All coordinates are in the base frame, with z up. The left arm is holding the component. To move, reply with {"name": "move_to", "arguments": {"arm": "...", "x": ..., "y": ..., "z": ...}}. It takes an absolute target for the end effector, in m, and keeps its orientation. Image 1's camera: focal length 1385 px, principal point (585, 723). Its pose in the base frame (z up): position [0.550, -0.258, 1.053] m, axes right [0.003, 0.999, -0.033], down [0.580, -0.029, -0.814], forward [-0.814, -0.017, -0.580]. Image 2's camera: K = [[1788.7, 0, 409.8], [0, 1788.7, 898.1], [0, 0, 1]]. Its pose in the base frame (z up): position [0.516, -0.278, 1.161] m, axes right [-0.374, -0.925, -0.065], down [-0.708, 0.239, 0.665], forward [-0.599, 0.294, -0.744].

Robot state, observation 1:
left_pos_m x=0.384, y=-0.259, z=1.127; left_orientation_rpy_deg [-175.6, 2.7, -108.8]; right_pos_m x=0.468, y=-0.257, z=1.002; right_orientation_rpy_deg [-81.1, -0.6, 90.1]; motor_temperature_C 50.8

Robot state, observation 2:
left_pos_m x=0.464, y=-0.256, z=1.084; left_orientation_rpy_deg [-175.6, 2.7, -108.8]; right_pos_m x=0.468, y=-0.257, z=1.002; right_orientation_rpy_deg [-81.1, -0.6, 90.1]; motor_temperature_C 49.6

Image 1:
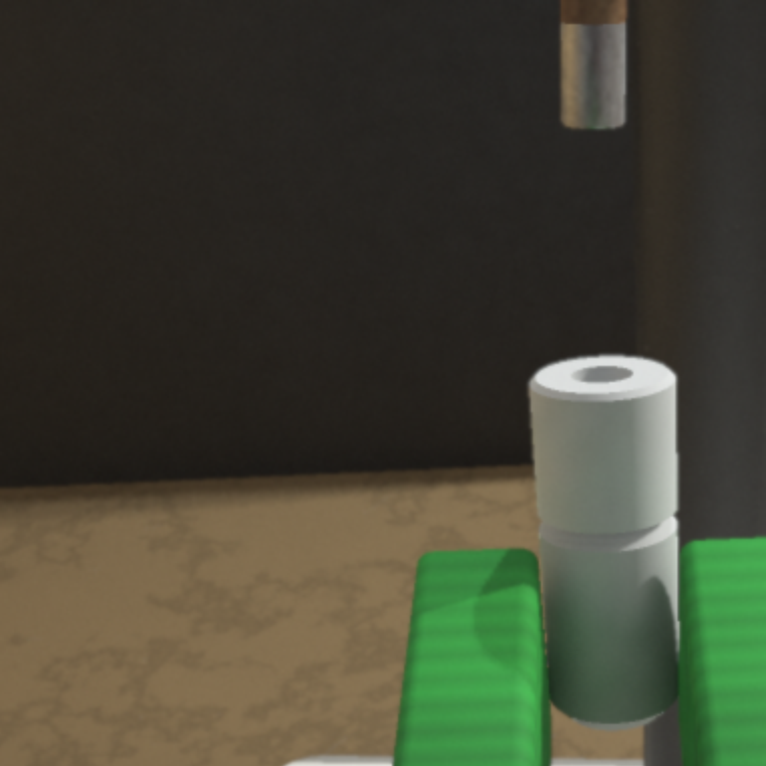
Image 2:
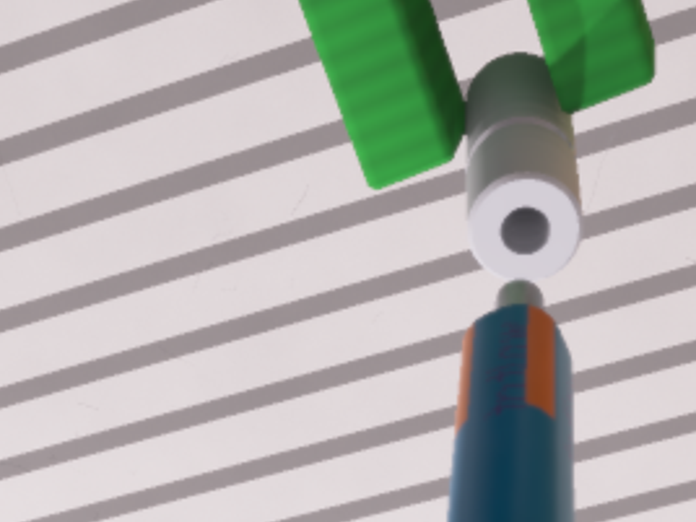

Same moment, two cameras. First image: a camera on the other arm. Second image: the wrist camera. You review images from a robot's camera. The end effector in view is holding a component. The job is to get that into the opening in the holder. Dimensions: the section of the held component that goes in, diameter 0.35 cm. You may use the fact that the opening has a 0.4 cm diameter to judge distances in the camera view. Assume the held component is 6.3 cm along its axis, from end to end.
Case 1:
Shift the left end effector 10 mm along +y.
{"name": "move_to", "arguments": {"arm": "left", "x": 0.464, "y": -0.246, "z": 1.084}}
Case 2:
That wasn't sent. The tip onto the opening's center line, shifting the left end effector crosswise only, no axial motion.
{"name": "move_to", "arguments": {"arm": "left", "x": 0.462, "y": -0.256, "z": 1.084}}
